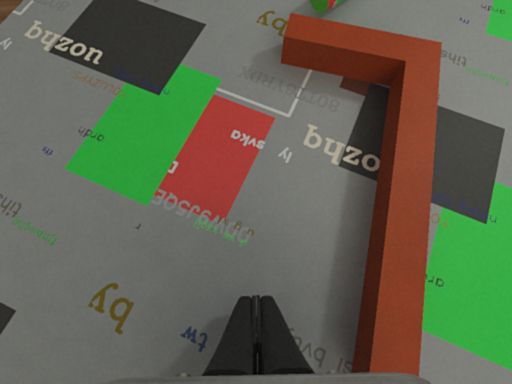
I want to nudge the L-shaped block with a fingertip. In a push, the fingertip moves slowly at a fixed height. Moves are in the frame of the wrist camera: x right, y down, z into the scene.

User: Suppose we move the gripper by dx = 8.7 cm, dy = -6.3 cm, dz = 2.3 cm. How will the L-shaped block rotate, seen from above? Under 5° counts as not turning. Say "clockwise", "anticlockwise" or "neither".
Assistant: anticlockwise

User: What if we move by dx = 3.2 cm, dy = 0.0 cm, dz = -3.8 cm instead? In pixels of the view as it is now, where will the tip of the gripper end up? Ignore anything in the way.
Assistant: (365, 363)
